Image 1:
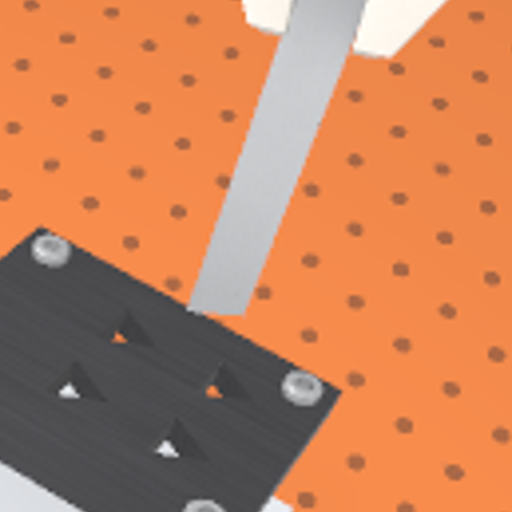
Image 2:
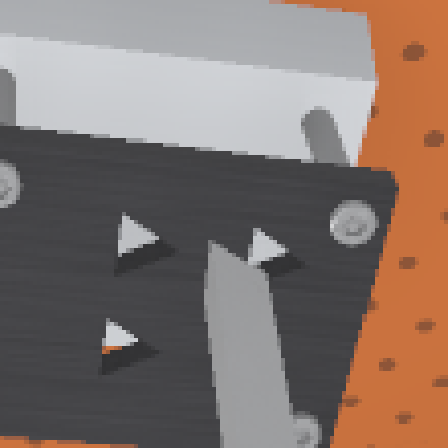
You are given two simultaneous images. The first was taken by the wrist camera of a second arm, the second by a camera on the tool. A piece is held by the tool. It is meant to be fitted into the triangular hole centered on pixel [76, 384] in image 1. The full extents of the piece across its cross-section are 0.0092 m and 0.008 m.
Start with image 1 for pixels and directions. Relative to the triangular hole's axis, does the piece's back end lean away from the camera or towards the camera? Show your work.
Leading end at [212, 303]
50 mm back along its center line: [318, 13]
If it were straight, that would be at [332, 5]
The difference has a component of 11.2 px towards the camera
At about 3.55 px/mm, that's 11.2 / 3.55 = 3.2 mm
Its back end leans asin(3.2 / 50) = 4° that way, so its leading end points away from the camera
=> towards
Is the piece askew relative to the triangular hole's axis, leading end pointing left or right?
right
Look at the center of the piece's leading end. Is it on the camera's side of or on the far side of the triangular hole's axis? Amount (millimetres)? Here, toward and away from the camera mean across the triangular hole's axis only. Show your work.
Image 1: leading end at [212, 303], triangular hole at [76, 384]
Image 2: leading end at [226, 269], triangular hole at [123, 350]
Let g be the gap along the axis, d the offset away from image 1's camera, and s the offset to the right in image 1
s ≈ 15.8 mm
In image 1 it looks 18.4 mm out along the axis: 0.74 g + 0.67 d - 0.04 s = 18.4
In image 2 it looks -9.4 mm out along the axis: 0.55 g - 0.83 d - 0.05 s = -9.4
Solving: g = 10.2 mm, d = 17.1 mm
=> far side, 17.1 mm
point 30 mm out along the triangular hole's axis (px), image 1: [124, 230]
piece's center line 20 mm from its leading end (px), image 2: [240, 361]
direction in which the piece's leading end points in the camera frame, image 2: [-0.09, -0.69, 0.72]
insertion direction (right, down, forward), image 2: [-0.12, -0.64, 0.76]
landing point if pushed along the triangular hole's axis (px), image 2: [218, 231]
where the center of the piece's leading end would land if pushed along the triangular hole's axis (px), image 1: [193, 350]
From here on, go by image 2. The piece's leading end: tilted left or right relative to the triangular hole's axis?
right
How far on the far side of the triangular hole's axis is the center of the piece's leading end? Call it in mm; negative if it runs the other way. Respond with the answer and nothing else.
-17.0
